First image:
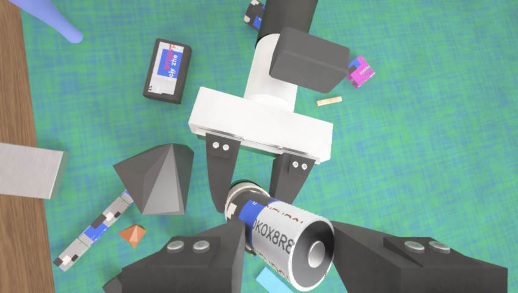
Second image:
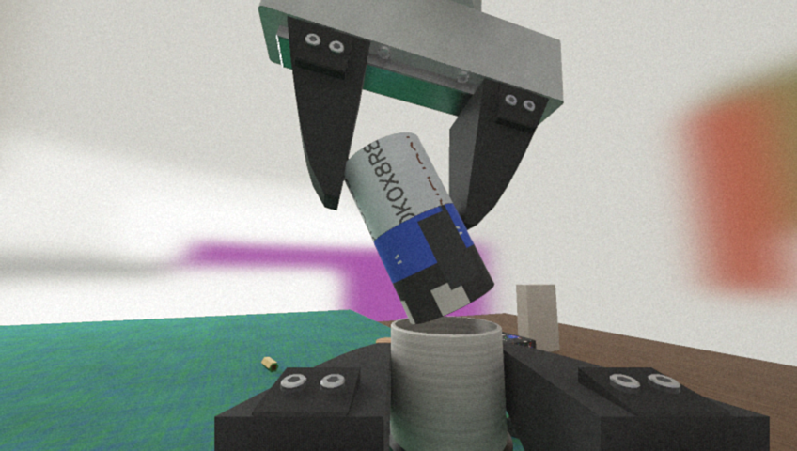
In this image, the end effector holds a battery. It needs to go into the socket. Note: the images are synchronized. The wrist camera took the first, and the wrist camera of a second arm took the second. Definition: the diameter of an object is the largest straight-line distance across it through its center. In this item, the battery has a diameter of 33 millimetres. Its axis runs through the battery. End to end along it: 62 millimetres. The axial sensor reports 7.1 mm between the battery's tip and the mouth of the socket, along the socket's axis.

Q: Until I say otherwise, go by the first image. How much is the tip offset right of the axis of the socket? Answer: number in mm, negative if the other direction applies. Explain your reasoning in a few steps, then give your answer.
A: Tip at (247, 213), socket at (250, 210)
Gap along the axis ≈ 7.1 mm
Pushed straight in, it lands at (246, 210)
Its miss has a component of 3.9 px left
Scale that way ≈ 1.3 px/mm
Offset = 3.9 / 1.3 = 3.0 mm
Answer: -3.0
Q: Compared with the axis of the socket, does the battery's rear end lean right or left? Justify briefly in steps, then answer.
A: Tip at (247, 213)
50 mm back along its center line: (297, 242)
If it were straight, that would be at (258, 238)
The difference has a component of 41.5 px right
At about 1.98 px/mm, that's 41.5 / 1.98 = 21.0 mm
Its rear end leans asin(21.0 / 50) = 25° that way, so its tip points left
Answer: right
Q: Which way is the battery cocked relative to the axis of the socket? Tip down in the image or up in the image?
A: up
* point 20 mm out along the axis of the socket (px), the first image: (253, 217)
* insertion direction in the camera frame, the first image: [-0.17, 0.11, 0.98]
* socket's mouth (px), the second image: (444, 323)
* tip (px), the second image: (452, 303)
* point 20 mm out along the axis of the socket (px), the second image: (443, 266)
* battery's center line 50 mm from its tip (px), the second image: (392, 182)
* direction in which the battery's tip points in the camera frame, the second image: [0.43, 0.89, -0.15]
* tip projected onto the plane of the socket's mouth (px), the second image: (452, 323)
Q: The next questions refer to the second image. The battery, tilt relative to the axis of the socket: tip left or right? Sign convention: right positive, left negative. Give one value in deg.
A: 25
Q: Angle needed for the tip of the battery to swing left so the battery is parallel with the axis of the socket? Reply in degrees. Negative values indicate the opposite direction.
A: 25
